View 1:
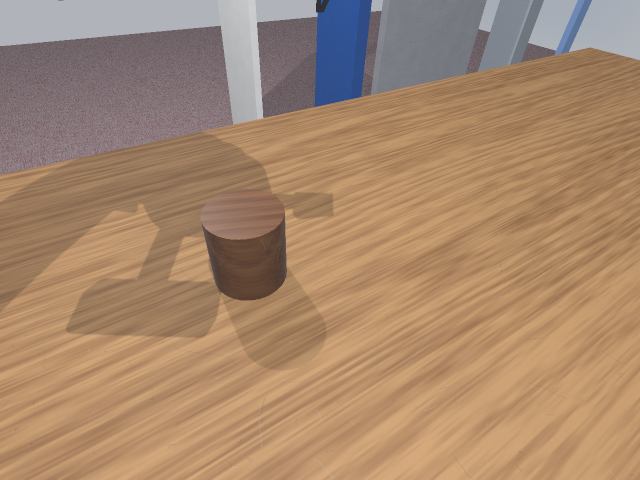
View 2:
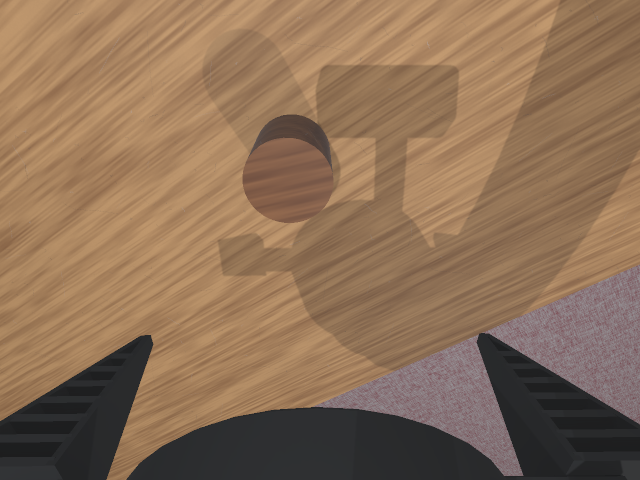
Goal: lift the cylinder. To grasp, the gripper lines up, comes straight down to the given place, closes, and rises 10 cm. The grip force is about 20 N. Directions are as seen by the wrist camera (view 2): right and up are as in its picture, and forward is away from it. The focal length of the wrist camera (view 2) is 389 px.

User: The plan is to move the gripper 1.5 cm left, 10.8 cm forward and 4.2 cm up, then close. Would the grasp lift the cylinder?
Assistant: No.

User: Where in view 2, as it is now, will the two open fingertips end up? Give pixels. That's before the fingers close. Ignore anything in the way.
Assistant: (204, 224) and (381, 224)
